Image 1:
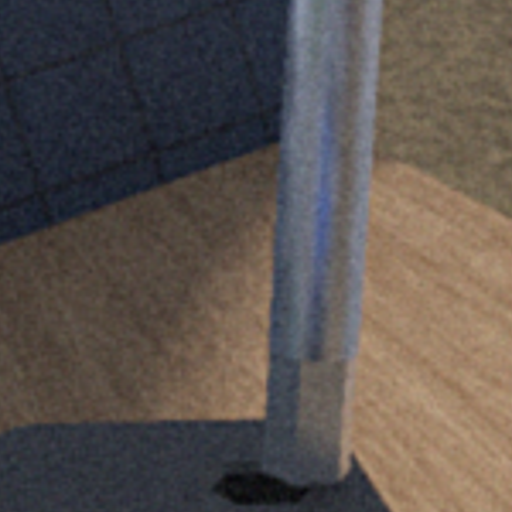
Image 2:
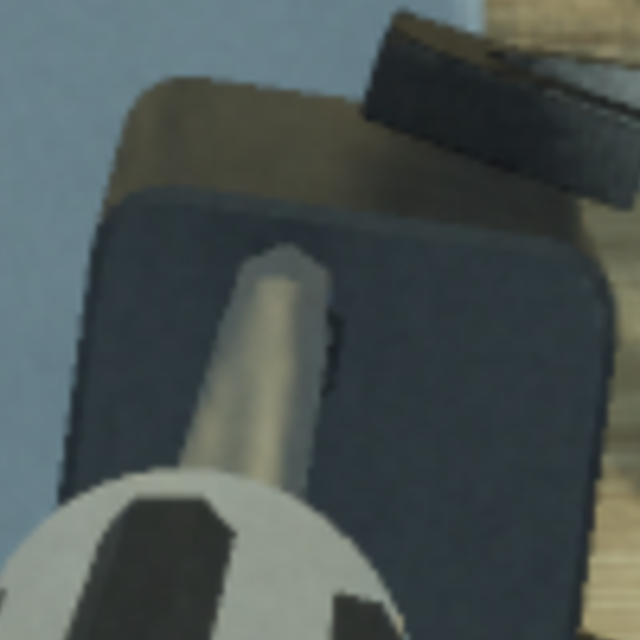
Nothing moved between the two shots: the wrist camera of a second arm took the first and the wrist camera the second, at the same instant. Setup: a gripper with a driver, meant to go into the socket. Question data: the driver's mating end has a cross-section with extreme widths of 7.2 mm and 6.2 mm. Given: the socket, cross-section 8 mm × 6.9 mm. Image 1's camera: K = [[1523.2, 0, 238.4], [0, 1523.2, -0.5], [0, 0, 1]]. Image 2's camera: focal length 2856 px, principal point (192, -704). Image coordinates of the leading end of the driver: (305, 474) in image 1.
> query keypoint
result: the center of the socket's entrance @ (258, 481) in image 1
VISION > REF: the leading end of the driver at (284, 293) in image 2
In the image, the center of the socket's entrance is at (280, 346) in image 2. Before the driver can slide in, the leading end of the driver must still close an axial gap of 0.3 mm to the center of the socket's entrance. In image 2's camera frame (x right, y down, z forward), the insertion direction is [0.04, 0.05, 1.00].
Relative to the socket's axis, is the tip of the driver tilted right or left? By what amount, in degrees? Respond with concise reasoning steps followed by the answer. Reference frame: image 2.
Tip at (284, 293)
50 mm back along its center line: (226, 547)
If it were straight, that would be at (278, 579)
The difference has a component of 52.9 px left
At about 19.11 px/mm, that's 52.9 / 19.11 = 2.8 mm
Its tail end leans asin(2.8 / 50) = 3° that way, so its tip points right
Final answer: right, 3 degrees

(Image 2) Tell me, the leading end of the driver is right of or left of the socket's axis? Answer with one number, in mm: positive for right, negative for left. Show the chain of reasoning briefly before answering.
Tip at (284, 293), socket at (280, 346)
Gap along the axis ≈ 0.3 mm
Pushed straight in, it lands at (284, 291)
Its miss has a component of 3.1 px right
Scale that way ≈ 14.32 px/mm
Offset = 3.1 / 14.32 = 0.2 mm
Final answer: 0.2

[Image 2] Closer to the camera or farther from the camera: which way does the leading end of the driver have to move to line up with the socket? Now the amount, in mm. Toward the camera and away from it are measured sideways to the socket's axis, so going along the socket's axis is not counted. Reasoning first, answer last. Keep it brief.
Image 2: tip at (284, 293), socket at (280, 346)
Image 1: tip at (305, 474), socket at (258, 481)
Let g be the gap along the axis, d the offset away from image 2's camera, and s the offset to the right in image 2
s ≈ 0.2 mm
In image 2 it looks -3.5 mm out along the axis: 0.3 g + 0.95 d = -3.5
In image 1 it looks 0.7 mm out along the axis: 0.92 g - 0.13 d - 0.37 s = 0.7
Solving: g = 0.3 mm, d = -3.8 mm
Final answer: farther, 3.8 mm

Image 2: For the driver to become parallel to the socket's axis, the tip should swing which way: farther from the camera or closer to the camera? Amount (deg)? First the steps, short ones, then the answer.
If it were straight, the driver would be seen about 16° from end-on
It's seen about 15° from end-on
Its tail end leans 16 - 15 = 1° closer to the camera, so its tip points farther from the camera
Final answer: closer, 1 degree

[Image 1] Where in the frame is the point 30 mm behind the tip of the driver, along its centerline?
(329, 94)

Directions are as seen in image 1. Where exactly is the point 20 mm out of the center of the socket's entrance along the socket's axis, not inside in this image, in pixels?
(271, 229)

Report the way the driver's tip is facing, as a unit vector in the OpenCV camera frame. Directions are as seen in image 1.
[-0.06, 1.00, 0.03]

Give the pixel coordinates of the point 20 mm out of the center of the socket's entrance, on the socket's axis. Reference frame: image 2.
(277, 447)

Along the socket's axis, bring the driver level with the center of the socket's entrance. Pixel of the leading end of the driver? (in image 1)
(305, 479)
